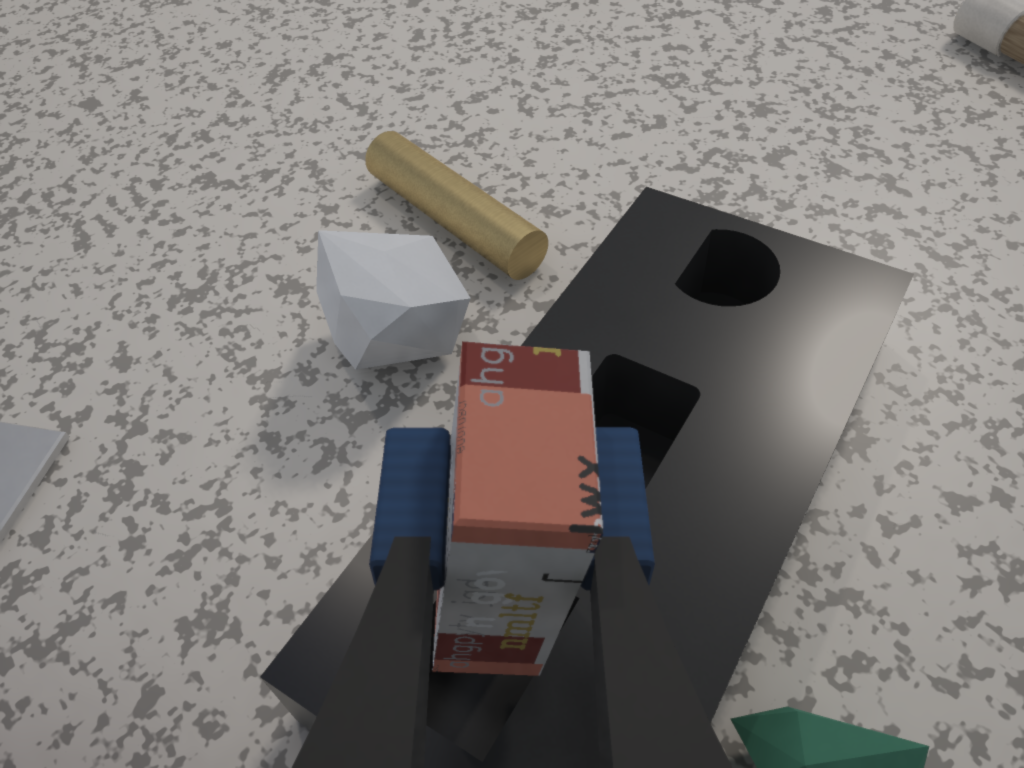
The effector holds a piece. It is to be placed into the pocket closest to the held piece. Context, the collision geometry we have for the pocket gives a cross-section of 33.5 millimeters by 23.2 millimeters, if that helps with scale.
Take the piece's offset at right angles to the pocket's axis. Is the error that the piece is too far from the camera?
Yes
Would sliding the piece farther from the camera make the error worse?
Yes
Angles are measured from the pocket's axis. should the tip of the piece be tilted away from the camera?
no
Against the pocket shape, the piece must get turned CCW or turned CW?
CW
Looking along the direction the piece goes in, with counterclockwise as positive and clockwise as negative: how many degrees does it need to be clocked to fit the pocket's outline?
-32°
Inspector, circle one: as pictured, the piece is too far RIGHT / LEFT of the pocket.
Right
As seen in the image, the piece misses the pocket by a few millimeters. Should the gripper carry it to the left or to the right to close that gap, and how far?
To the left, 3.2 mm
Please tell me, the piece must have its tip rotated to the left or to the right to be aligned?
To the right.
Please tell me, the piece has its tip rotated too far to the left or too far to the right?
Too far to the left.
